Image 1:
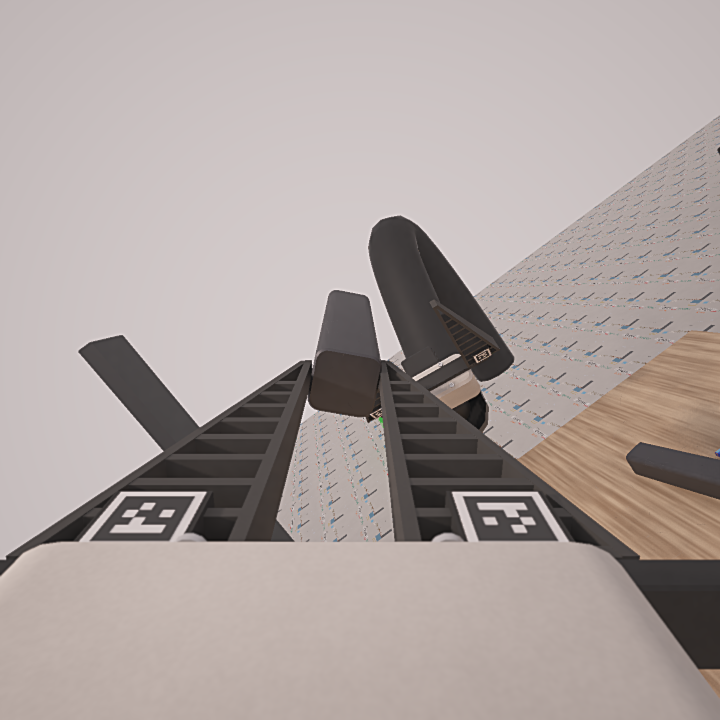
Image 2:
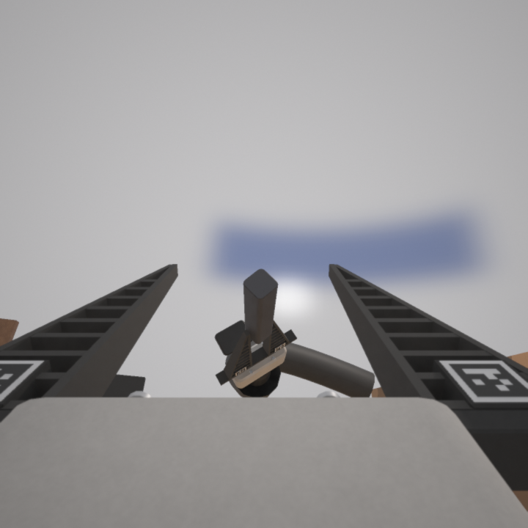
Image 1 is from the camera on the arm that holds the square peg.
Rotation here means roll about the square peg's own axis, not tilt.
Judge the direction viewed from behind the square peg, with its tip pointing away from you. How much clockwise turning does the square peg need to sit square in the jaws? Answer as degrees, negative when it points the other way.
-11
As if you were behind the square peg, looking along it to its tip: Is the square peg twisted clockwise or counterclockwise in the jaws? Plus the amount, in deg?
clockwise, 11 degrees
